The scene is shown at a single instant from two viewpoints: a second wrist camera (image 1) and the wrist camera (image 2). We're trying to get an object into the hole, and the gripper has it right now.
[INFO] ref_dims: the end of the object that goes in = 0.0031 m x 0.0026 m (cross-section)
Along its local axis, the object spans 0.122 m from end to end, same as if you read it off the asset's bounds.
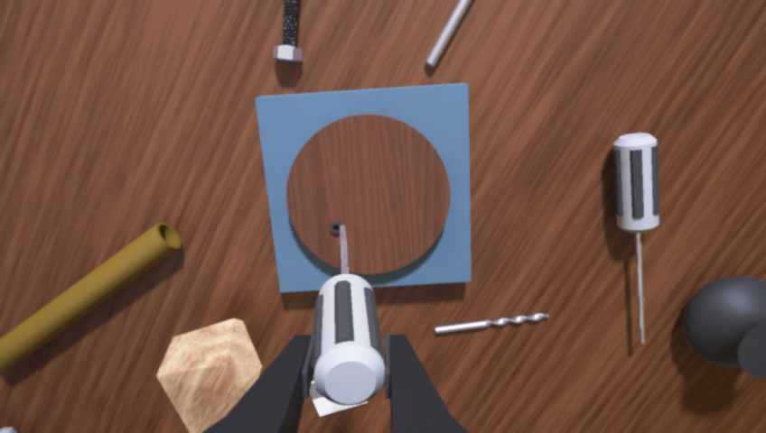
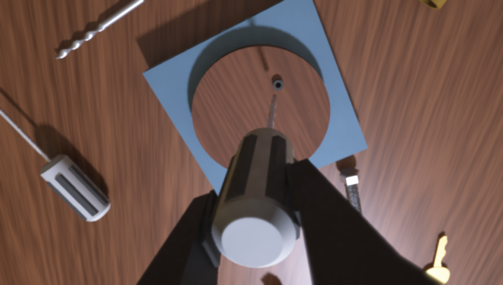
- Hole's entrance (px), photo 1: (336, 228)
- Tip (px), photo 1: (342, 227)
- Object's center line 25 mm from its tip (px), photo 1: (343, 246)
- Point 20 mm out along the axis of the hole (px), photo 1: (332, 240)
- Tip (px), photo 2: (274, 96)
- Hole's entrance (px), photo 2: (278, 85)
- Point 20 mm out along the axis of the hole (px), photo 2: (281, 95)
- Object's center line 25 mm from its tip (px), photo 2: (272, 110)
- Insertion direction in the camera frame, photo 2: [0.00, -0.42, 0.91]
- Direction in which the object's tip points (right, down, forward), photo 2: [0.10, -0.40, 0.91]
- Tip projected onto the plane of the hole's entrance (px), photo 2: (273, 92)
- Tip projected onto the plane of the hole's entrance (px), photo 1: (343, 222)
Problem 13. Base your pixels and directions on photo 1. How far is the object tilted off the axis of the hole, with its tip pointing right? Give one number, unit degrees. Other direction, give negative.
-6
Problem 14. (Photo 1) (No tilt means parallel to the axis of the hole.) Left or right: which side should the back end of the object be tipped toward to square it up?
Left
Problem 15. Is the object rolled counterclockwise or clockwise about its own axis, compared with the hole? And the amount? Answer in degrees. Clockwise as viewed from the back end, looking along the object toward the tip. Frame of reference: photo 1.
Unclear from this view: somewhere between 19 degrees clockwise and 23 degrees counterclockwise. A closer look or another angle would help.
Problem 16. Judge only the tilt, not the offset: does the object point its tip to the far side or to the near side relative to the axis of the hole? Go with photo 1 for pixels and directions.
Near side
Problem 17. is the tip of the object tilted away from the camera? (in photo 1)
no
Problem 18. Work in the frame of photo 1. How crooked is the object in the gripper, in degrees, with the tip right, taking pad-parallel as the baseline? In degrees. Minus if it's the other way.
-5
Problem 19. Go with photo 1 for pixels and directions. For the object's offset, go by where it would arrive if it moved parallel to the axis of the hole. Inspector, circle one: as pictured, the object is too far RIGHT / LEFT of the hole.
Right
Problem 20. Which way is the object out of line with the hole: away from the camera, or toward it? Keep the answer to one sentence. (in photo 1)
It is out of line toward the camera.
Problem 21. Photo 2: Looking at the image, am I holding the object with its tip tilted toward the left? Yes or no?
No
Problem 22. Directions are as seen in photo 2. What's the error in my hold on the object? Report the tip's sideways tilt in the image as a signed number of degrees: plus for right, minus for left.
6°
